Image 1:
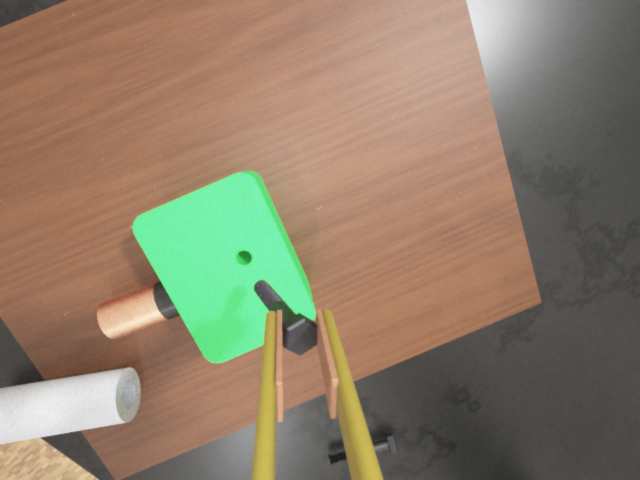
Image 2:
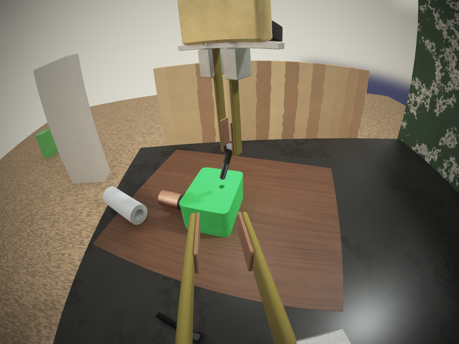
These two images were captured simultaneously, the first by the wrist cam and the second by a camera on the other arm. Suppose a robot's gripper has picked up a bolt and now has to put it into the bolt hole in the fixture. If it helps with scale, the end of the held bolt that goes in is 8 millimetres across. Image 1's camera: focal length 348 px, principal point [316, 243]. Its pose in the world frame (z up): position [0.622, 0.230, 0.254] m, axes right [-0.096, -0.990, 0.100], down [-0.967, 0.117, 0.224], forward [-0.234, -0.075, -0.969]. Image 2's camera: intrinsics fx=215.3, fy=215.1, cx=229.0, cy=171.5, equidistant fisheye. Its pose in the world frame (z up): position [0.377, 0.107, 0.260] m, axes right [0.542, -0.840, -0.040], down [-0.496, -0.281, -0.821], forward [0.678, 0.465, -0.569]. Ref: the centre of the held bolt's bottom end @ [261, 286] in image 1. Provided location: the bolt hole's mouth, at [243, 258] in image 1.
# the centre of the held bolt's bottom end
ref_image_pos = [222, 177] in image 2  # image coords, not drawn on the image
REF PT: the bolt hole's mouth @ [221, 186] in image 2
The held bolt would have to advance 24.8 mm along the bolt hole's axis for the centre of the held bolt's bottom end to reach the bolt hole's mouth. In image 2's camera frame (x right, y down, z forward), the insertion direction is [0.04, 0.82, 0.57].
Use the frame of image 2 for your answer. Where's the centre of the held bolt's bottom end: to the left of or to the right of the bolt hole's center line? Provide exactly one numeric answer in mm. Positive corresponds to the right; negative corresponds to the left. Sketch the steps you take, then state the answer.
Leading end at [222, 177], bolt hole at [221, 186]
Gap along the axis ≈ 24.8 mm
Pushed straight in, it lands at [223, 191]
Its miss has a component of 1.6 px to the right
Scale that way ≈ 0.7 px/mm
Offset = 1.6 / 0.7 = 2.3 mm
Answer: 2.3

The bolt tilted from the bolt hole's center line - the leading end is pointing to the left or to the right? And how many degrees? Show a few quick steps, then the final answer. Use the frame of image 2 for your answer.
Leading end at [222, 177]
50 mm back along its center line: [230, 149]
If it were straight, that would be at [220, 144]
The difference has a component of 9.4 px to the right
At about 0.84 px/mm, that's 9.4 / 0.84 = 11.2 mm
Its back end leans asin(11.2 / 50) = 13° that way, so its leading end points to the left
Answer: Left, 13°

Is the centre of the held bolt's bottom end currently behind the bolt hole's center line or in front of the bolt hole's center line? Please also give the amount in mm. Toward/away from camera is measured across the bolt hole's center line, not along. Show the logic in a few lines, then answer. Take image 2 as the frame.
Image 2: leading end at [222, 177], bolt hole at [221, 186]
Image 1: leading end at [261, 286], bolt hole at [243, 258]
Let g be the gap along the axis, d the offset away from image 2's camera, and s the offset to the right in image 2
s ≈ 2.2 mm
In image 2 it looks 11.4 mm out along the axis: 0.78 g + 0.62 d = 11.4
In image 1 it looks 12.8 mm across the axis (right is positive): -0.91 d + 0.42 s = 12.8
Solving: g = 25.0 mm, d = -13.1 mm
Answer: In front, 13.1 mm

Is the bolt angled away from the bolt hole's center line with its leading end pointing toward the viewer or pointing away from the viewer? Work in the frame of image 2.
Away
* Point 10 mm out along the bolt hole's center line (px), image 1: [241, 263]
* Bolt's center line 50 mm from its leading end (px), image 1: [297, 331]
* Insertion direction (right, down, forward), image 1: [-0.10, -0.22, 0.97]
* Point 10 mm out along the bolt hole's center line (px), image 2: [221, 180]
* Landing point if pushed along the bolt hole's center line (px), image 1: [263, 271]
